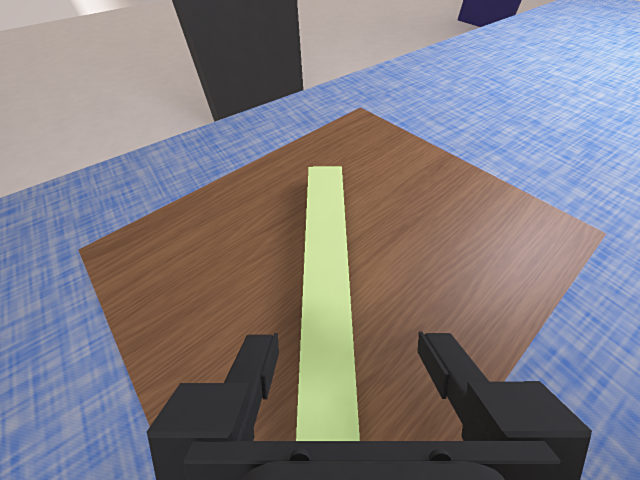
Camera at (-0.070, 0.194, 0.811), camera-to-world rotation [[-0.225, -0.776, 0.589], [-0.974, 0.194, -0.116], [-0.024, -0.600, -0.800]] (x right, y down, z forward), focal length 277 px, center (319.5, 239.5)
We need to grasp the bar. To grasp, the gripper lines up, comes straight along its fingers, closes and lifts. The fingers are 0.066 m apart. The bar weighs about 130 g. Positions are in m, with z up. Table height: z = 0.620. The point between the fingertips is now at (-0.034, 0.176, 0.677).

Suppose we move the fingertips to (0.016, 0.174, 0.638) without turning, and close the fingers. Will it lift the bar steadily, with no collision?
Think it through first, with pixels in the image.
Open fingertips: (279, 288) and (374, 287)
Their height above the table: 0.018 m
Way in: clear.
The fingers overlap it by 0.009 m from their tips.
Width at the pads: 0.031 m
Once gripped, the pads press on it head-on.
Weight: about 130 g
Center of mass: (326, 276)
The pads can hold that.
Answer: Yes.

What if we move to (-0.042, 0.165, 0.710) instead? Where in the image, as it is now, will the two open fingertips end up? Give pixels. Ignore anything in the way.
(298, 332) and (480, 330)

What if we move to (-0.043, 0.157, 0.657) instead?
(321, 363) and (449, 362)

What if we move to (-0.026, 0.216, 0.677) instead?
(191, 346) and (330, 345)

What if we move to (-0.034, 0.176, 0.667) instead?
(281, 348) and (412, 347)

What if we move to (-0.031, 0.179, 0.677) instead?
(271, 340) and (409, 338)

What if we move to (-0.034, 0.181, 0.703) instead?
(256, 326) and (422, 324)

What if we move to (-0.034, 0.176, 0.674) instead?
(278, 344) and (415, 343)
